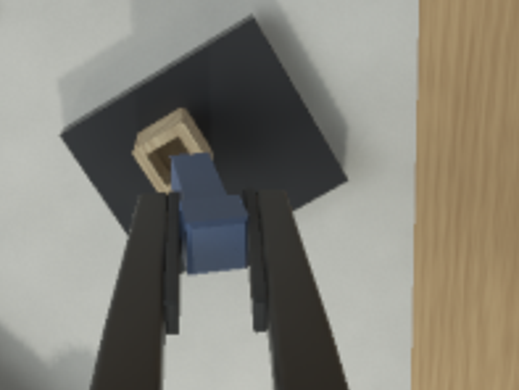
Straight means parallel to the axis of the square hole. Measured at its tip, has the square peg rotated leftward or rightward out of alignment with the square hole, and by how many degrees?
Leftward, 11°
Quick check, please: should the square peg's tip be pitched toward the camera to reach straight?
No
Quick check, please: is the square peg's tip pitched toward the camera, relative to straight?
Yes
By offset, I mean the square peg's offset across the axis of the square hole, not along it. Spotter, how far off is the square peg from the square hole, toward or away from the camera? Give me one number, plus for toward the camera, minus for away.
+2 mm
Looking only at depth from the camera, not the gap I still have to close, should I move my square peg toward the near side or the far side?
Toward the far side.
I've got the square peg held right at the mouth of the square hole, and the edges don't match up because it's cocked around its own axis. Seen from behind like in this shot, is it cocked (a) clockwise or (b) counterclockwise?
a
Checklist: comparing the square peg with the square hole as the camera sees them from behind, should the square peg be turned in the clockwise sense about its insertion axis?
No
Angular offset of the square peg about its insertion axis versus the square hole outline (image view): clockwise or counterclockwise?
clockwise
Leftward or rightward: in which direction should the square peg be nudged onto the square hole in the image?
Leftward
